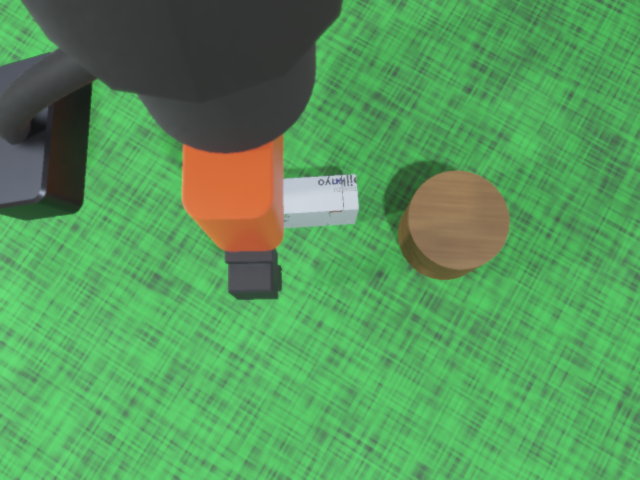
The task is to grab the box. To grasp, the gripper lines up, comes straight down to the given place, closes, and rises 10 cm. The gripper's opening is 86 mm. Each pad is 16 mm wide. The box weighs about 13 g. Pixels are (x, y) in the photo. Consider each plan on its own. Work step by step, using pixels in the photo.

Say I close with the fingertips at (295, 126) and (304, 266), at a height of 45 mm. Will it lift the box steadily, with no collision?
Way in: clear.
Between the pads: nothing. They close 4 mm short of it.
Answer: No.

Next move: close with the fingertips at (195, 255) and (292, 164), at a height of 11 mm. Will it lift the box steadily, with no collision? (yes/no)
Way in: clear.
The fingers overlap it by 30 mm from their tips.
They only catch its edge, so the first finger pushes it aside.
Answer: no
